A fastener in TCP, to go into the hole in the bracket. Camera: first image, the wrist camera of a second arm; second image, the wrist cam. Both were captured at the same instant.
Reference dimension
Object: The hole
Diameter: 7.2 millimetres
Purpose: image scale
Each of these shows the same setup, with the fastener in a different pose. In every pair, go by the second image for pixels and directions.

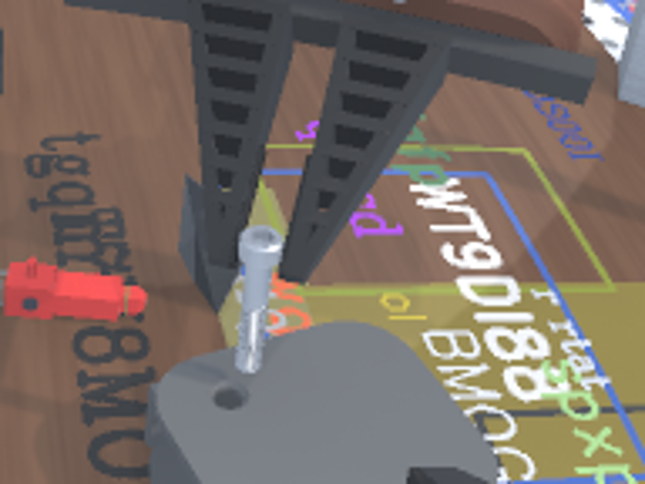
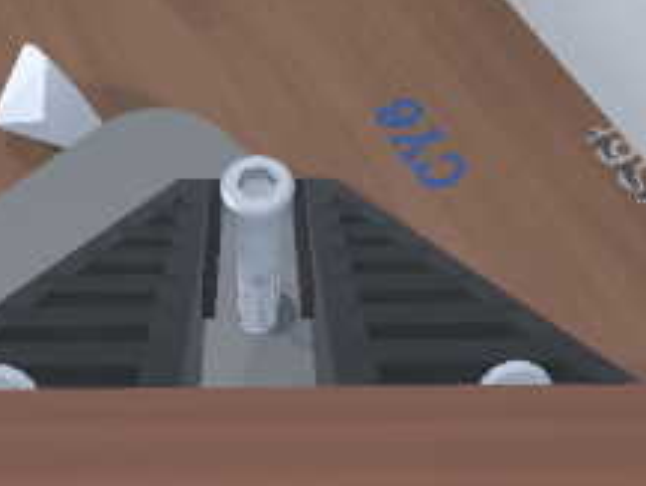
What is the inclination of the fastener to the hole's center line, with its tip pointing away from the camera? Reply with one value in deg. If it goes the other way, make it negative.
0
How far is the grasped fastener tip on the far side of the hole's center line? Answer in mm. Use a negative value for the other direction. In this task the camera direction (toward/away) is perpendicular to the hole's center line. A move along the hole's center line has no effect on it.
-4
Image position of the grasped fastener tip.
(258, 317)
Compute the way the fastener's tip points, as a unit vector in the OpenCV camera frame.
[0.00, 0.55, 0.83]

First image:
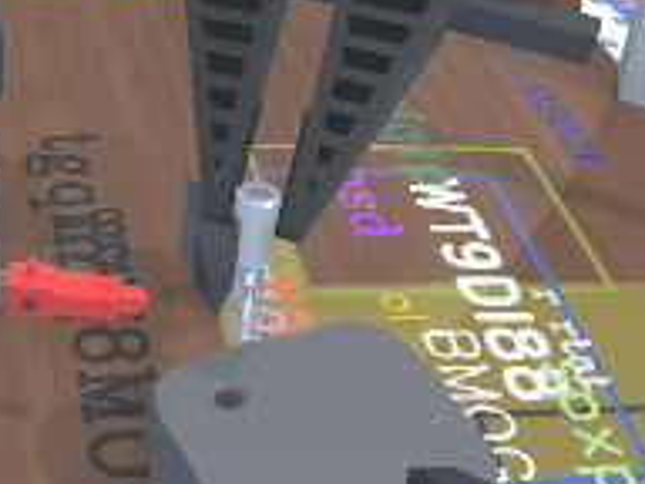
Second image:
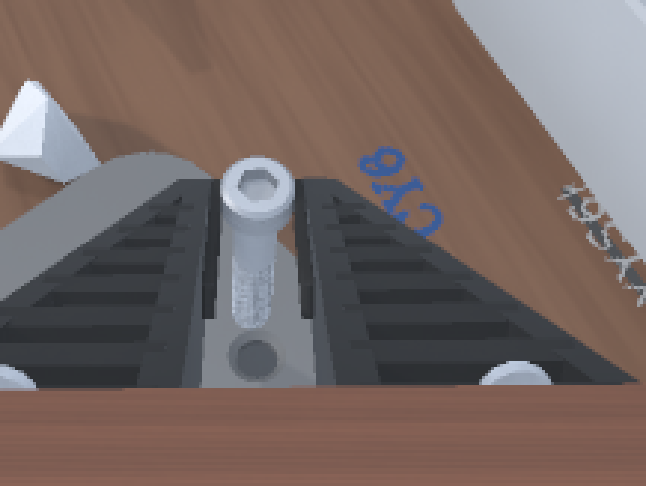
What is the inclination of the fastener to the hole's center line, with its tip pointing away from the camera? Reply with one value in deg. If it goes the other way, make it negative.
+2
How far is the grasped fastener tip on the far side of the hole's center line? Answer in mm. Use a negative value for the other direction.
-1
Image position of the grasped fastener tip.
(251, 312)
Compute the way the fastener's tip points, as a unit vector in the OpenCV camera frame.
[-0.04, 0.53, 0.85]

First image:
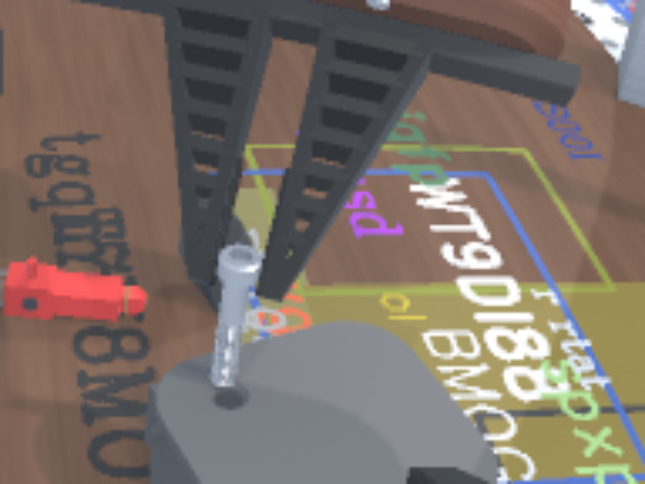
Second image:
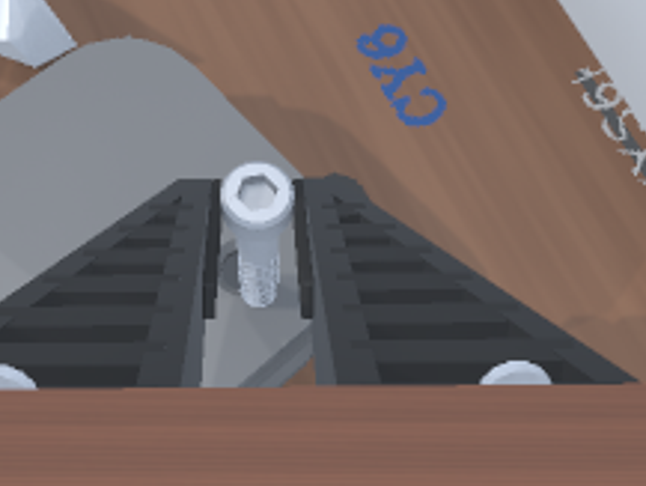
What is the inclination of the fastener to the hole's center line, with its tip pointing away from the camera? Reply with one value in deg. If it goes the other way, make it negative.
0
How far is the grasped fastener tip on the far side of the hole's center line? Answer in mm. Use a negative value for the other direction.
-4
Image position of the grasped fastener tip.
(258, 290)
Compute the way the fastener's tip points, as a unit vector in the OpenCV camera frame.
[0.00, 0.41, 0.91]
